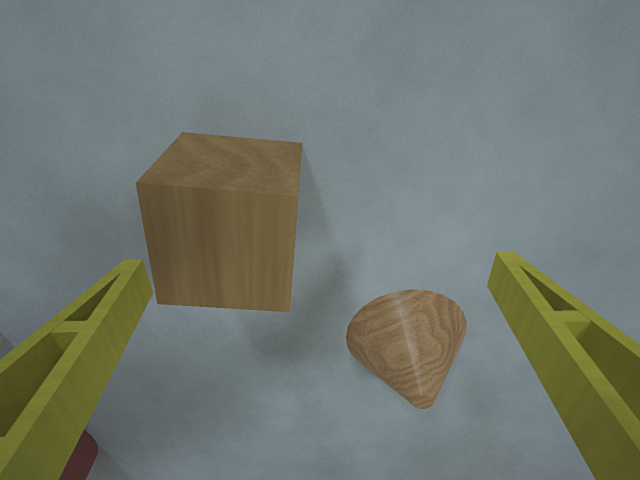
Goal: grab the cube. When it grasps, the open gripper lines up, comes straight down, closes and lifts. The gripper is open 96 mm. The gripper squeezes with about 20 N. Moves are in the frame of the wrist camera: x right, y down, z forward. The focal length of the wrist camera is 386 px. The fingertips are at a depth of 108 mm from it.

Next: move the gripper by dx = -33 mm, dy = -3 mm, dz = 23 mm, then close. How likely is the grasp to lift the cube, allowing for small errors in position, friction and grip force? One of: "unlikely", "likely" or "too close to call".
too close to call

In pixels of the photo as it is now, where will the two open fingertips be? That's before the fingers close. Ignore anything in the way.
(78, 261) and (362, 255)

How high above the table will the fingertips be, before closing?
50 mm
